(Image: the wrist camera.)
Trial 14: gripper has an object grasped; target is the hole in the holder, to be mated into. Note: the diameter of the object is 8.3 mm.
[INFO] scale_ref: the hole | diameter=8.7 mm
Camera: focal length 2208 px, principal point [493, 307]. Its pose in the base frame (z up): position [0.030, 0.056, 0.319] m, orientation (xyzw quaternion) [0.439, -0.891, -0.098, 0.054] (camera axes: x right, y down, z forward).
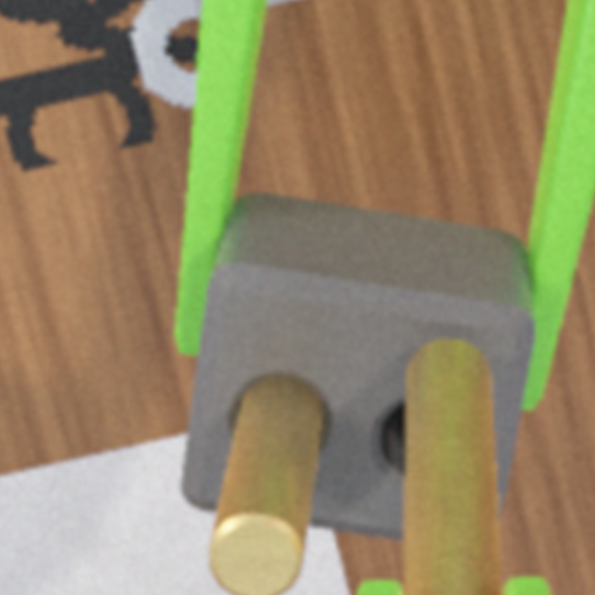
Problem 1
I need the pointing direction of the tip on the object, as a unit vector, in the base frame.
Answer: [0.21, -0.14, -0.97]
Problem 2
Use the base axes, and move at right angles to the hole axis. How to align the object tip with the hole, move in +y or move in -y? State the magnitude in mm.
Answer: +y, 7 mm
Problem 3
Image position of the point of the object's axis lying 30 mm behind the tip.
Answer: [452, 543]
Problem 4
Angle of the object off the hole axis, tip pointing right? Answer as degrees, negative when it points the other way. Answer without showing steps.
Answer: 0
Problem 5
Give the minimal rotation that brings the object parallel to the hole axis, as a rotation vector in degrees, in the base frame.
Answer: [5, 7, 0]
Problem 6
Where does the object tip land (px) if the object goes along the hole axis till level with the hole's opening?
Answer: [448, 365]
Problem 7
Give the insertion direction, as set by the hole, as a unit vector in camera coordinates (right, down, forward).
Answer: [-0.02, -0.32, 0.95]
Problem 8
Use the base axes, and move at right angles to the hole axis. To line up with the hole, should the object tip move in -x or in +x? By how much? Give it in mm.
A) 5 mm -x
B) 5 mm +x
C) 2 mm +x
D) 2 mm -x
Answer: A
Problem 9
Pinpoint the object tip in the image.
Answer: [448, 373]
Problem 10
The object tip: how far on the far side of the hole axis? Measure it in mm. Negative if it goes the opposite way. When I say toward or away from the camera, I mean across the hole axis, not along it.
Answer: -8
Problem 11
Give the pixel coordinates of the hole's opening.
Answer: [422, 442]
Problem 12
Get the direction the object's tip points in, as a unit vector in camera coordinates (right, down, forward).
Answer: [-0.03, -0.46, 0.89]
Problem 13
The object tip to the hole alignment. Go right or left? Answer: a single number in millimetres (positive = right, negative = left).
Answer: -3
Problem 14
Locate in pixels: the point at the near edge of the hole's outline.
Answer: [422, 401]
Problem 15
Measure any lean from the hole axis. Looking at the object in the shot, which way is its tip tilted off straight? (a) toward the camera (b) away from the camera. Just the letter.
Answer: a
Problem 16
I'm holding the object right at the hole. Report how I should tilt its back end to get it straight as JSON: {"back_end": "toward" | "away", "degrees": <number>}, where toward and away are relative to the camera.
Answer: {"back_end": "toward", "degrees": 9}
